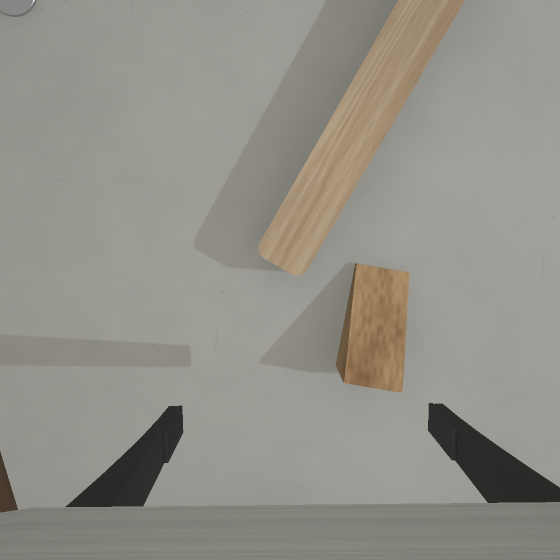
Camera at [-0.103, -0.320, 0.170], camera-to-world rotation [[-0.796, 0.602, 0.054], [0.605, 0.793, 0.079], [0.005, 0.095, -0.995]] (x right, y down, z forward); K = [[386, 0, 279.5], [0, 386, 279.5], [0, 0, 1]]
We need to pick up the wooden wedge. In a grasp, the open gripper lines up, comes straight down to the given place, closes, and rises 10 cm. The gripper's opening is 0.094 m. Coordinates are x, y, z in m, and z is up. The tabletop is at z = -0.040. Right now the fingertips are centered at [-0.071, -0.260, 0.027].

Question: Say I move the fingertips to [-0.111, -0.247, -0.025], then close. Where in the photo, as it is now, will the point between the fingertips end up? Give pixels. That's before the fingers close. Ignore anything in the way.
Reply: [376, 345]

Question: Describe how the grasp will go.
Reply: It's held firmly, and lifts cleanly.

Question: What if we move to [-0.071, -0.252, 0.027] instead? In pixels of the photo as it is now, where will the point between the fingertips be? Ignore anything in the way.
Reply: [318, 433]

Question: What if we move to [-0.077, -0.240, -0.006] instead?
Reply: [336, 410]

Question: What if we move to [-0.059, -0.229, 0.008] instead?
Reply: [323, 467]

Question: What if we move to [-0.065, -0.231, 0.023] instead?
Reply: [336, 476]

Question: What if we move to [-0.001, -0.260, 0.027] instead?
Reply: [164, 520]

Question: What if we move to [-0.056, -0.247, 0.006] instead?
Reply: [294, 436]
